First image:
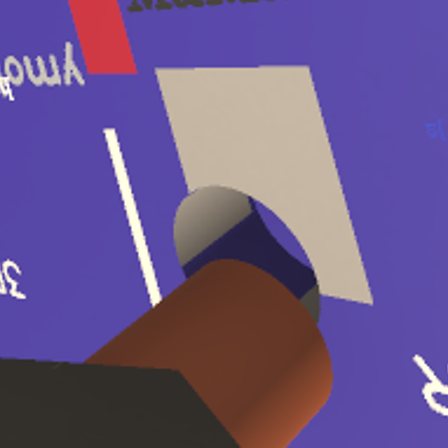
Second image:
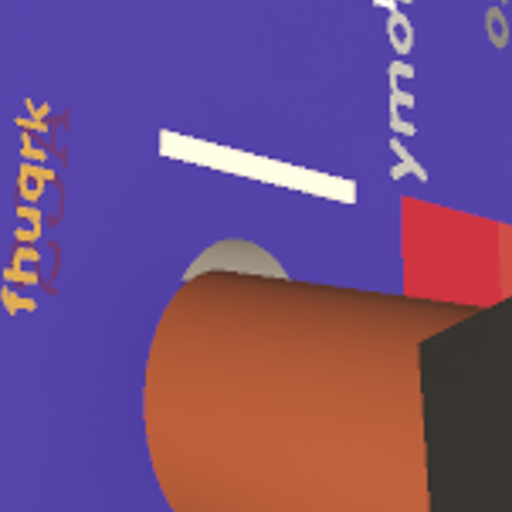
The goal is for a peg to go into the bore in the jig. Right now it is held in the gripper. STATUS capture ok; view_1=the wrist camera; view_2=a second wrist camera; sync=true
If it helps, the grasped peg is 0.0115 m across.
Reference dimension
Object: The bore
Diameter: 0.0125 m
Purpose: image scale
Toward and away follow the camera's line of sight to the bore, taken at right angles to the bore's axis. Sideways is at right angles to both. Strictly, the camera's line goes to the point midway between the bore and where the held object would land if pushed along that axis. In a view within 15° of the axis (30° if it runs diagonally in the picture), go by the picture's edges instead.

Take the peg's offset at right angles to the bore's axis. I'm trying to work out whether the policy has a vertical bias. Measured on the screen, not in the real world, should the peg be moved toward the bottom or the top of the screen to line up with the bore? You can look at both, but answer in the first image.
Top
